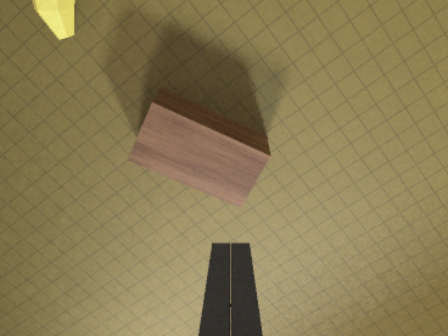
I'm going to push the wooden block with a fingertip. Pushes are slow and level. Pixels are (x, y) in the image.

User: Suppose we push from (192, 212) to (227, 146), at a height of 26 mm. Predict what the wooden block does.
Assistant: It slides, and turns counterclockwise by about 50° (seen from above).
